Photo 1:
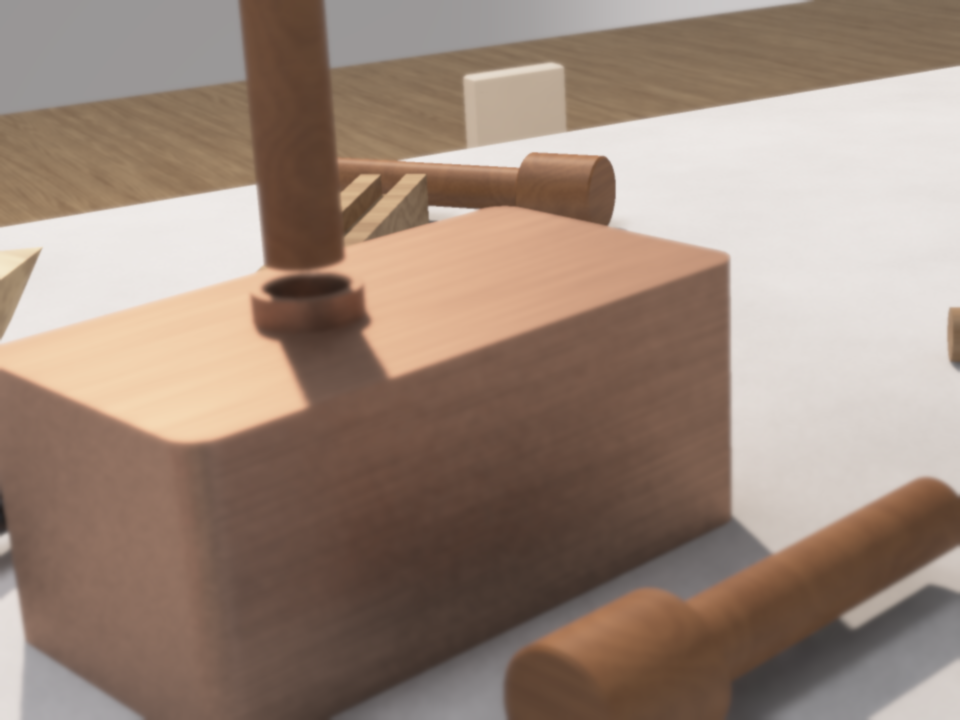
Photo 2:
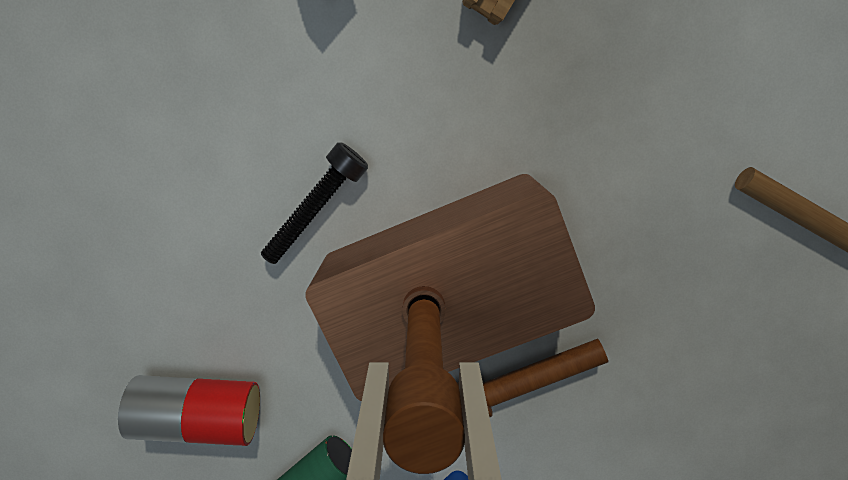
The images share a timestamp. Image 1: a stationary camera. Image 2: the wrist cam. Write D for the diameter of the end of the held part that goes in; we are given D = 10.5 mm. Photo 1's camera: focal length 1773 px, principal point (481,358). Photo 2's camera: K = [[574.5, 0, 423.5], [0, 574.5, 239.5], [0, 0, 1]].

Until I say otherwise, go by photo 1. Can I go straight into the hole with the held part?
Yes. It's lined up and straight, so slide it straight in.
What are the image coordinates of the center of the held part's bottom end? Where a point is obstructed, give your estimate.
(304,260)
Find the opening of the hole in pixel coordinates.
(306,284)
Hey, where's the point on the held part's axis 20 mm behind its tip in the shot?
(291,106)
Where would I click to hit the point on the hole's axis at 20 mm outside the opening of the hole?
(293,132)
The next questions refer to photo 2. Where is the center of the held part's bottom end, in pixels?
(423,314)
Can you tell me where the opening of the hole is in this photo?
(423,310)
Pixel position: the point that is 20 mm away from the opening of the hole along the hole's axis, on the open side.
(423,335)
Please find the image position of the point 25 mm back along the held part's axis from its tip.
(423,346)
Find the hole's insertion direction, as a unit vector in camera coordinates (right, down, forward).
[0.00, -0.26, 0.97]
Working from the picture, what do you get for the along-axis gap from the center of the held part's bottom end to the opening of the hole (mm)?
3.3
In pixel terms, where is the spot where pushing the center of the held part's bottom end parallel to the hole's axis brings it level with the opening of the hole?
(423,310)
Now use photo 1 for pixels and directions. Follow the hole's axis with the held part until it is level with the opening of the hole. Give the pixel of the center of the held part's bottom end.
(306,284)
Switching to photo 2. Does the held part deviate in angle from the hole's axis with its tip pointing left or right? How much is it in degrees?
0°
